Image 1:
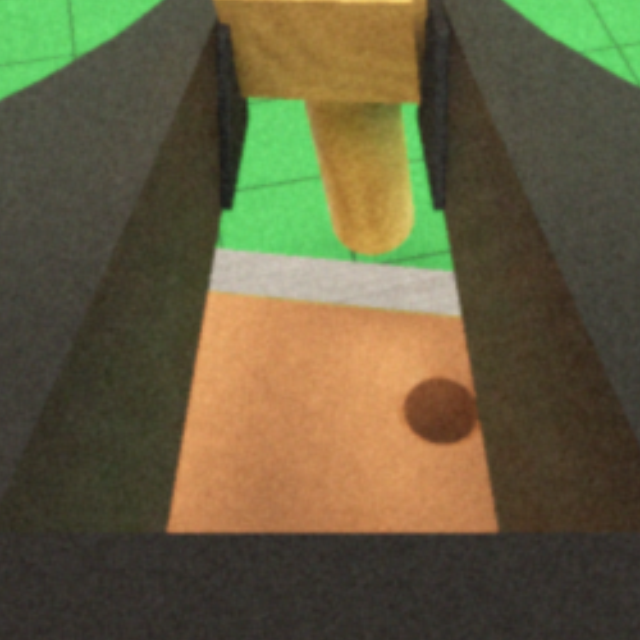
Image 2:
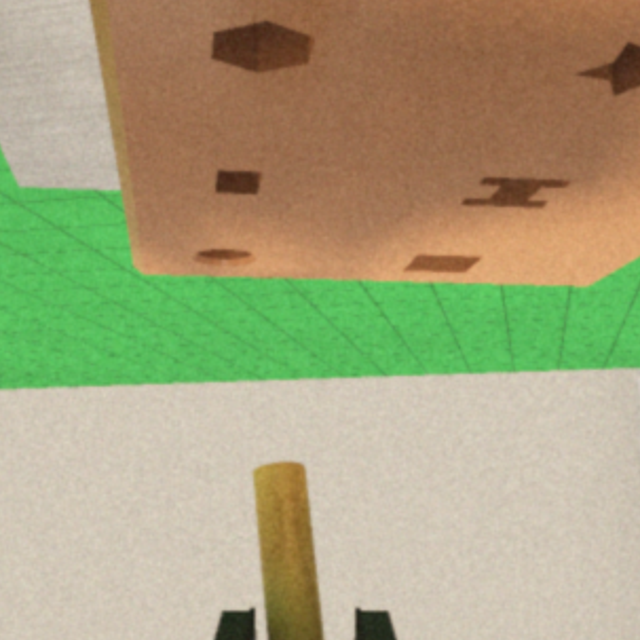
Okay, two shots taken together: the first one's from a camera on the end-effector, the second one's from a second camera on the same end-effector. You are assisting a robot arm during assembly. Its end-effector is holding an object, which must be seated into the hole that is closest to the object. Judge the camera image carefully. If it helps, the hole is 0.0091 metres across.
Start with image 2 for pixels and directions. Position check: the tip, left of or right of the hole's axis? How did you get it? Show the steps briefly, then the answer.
Tip at (279, 470), hole at (224, 257)
Gap along the axis ≈ 34.8 mm
Pushed straight in, it lands at (279, 257)
Its miss has a component of 54.8 px right
Scale that way ≈ 6.06 px/mm
Offset = 54.8 / 6.06 = 9.0 mm
Final answer: Right
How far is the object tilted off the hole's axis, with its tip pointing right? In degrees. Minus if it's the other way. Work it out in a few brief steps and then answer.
Tip at (279, 470)
20 mm back along its center line: (291, 598)
If it were straight, that would be at (278, 600)
The difference has a component of 12.0 px right
At about 6.55 px/mm, that's 12.0 / 6.55 = 1.8 mm
Its rear end leans asin(1.8 / 20) = 5° that way, so its tip points left
Final answer: -5
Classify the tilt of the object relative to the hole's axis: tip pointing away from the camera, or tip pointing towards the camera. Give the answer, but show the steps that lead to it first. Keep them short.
If it were straight, the object would be seen about 87° from end-on
It's seen about 73° from end-on
Its rear end leans 87 - 73 = 14° towards the camera, so its tip points away from the camera
Final answer: Away
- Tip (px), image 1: (372, 216)
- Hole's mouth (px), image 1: (441, 406)
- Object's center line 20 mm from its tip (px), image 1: (355, 115)
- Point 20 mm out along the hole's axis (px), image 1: (451, 304)
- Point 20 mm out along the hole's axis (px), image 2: (223, 377)
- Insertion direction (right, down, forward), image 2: [0.00, -0.98, 0.20]
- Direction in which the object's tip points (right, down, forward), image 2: [-0.11, -0.90, 0.42]
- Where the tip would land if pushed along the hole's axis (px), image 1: (366, 405)
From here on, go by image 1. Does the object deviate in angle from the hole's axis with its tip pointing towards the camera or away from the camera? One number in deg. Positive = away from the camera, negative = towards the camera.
14
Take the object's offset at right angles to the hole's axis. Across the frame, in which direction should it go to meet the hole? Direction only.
right
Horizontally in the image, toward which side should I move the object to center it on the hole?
The right.
